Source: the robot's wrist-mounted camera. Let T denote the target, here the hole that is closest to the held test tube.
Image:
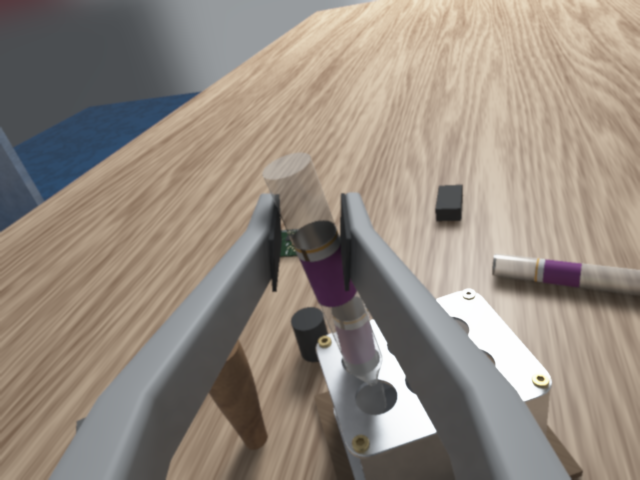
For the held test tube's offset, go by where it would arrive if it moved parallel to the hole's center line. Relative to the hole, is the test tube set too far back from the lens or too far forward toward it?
Too far back from the lens, 3 mm.
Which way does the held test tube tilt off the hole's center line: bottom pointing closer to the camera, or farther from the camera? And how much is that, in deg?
Farther, 1 degree
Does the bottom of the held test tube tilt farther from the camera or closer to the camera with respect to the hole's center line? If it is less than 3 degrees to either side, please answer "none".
none
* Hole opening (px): [376, 396]
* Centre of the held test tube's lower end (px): [373, 381]
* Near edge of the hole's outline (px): [380, 414]
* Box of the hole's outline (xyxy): [355, 378, 398, 415]
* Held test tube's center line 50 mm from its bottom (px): [338, 296]
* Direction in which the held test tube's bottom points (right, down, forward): [0.31, 0.79, 0.53]
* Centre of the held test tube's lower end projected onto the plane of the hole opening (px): [375, 391]
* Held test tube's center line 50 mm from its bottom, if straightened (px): [353, 290]
